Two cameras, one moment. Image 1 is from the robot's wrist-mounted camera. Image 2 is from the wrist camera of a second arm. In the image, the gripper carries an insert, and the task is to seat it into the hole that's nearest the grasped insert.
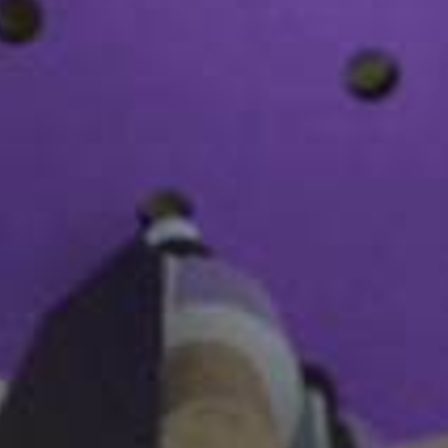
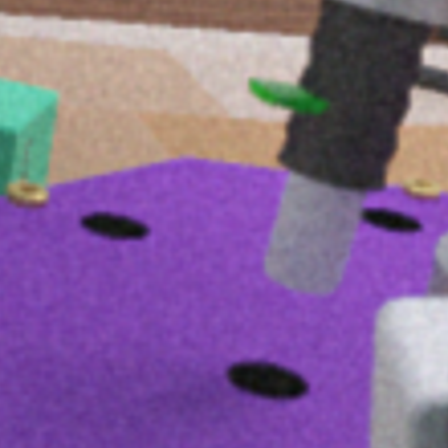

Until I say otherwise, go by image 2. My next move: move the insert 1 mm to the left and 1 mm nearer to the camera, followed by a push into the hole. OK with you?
Not yet. Tilt the insert's rear end 4.4° to the left and 4.9° nearer to the camera, pivoting on its tip. Then make that move, and guide it straight in.
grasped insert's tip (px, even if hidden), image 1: (172, 241)
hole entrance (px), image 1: (165, 214)
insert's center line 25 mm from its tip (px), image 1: (184, 313)
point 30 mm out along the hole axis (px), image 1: (162, 307)
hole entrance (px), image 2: (267, 380)
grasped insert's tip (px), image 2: (299, 280)
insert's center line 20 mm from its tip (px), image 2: (347, 115)
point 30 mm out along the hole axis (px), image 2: (316, 137)
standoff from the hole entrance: 13 mm
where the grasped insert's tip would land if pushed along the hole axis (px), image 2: (280, 378)
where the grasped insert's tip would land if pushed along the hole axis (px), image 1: (172, 207)
